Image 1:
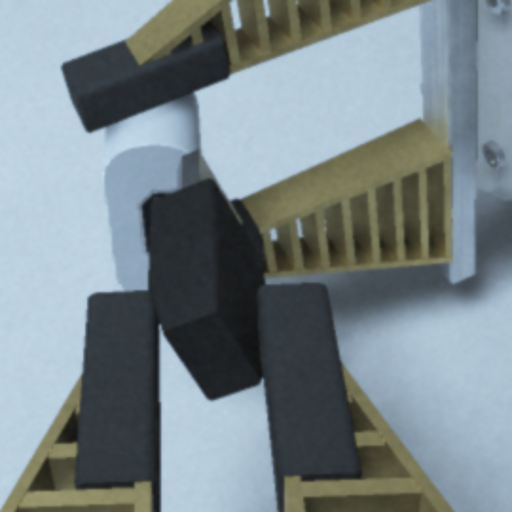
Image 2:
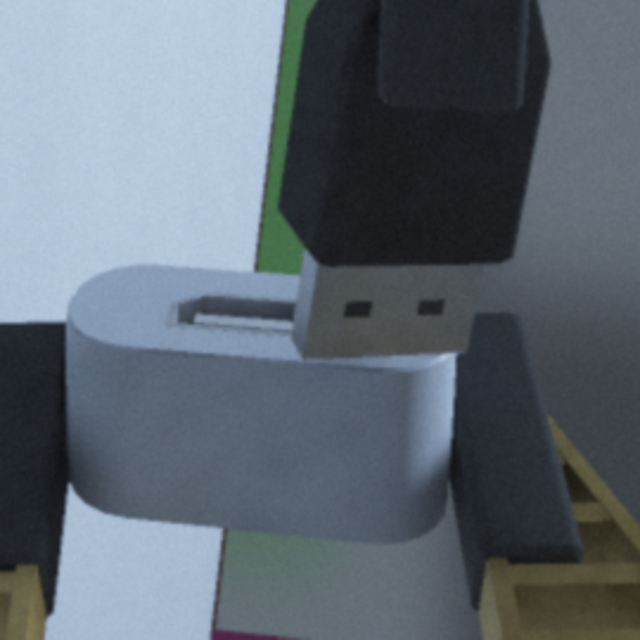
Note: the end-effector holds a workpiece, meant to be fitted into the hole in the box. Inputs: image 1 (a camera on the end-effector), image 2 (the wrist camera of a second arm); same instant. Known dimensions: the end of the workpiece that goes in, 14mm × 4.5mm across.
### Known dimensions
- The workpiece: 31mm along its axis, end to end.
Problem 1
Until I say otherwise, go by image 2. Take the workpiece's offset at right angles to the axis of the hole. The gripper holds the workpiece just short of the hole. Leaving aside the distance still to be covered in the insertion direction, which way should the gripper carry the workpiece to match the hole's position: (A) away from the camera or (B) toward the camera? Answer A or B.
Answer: A
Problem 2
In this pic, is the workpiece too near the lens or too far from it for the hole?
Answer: Too near
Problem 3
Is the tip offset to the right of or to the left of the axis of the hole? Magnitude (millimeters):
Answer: Right, 9.6 mm
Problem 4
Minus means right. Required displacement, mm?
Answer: 9.6 mm
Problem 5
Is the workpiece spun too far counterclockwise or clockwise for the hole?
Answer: Counterclockwise
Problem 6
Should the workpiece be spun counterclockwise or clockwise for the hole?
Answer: Clockwise
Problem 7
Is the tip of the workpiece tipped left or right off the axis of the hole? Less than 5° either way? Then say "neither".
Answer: Left
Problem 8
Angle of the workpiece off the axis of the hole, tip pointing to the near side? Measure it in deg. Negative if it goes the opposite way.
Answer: 1
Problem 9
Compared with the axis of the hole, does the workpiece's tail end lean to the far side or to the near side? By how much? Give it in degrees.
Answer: Far side, 1°
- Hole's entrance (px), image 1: x=160, y=227
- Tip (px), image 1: x=206, y=189
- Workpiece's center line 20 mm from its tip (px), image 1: x=210, y=288
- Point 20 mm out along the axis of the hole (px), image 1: x=161, y=337
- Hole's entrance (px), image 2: x=259, y=314
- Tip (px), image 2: x=374, y=342
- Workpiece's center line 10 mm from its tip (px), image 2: x=394, y=226
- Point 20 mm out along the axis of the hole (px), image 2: x=263, y=96
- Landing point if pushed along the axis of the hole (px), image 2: x=373, y=371
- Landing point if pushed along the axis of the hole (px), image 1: x=205, y=177
